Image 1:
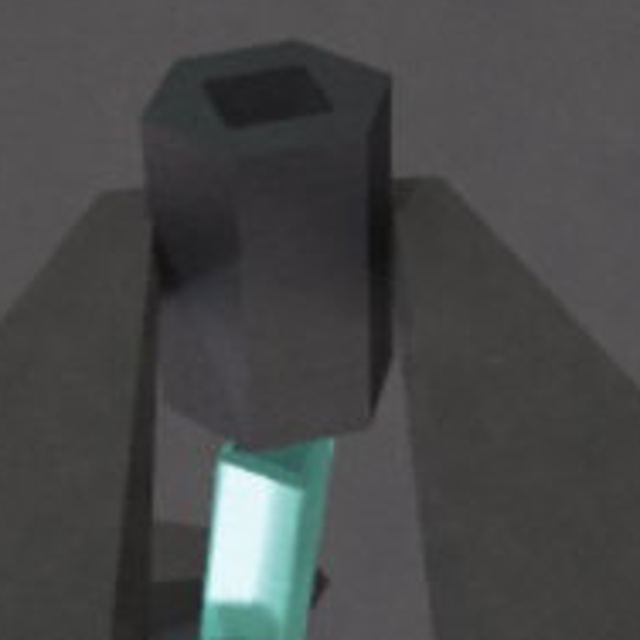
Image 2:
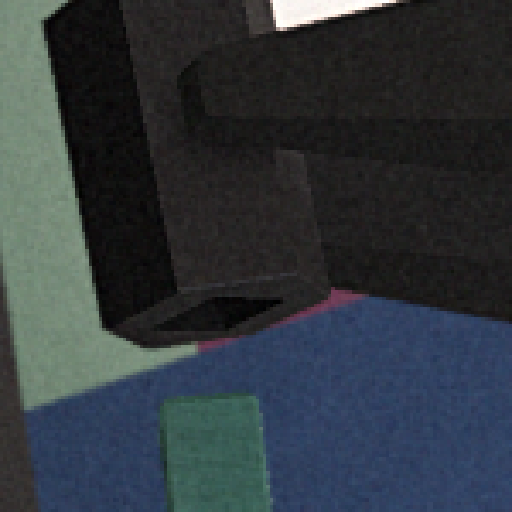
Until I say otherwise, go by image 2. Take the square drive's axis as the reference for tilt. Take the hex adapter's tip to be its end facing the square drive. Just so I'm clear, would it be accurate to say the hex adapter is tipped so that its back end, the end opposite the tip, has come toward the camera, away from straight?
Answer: Yes
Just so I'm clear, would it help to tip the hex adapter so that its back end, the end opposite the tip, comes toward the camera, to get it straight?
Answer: No
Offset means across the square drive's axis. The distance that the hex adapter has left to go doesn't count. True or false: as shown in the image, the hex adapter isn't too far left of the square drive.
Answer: True
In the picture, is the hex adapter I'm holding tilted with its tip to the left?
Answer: No
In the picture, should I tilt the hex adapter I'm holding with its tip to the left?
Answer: Yes
